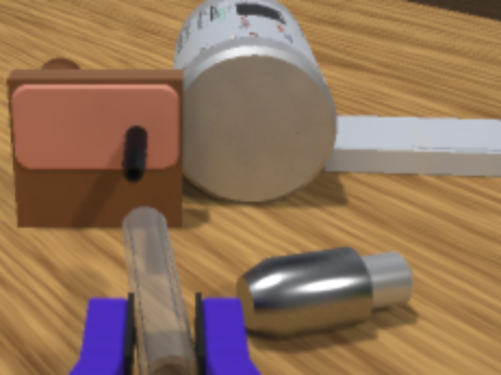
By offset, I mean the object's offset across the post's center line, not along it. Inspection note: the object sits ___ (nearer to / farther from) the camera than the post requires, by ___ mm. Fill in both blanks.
Farther from, 1.4 mm
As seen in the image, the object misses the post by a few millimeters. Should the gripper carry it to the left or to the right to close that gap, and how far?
To the left, 3.4 mm
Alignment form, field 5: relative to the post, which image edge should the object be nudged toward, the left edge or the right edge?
Left edge
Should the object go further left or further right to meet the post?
left
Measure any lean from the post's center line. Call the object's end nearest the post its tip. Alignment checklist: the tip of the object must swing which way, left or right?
right
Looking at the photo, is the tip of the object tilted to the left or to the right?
To the left.
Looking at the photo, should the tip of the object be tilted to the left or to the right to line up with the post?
To the right.
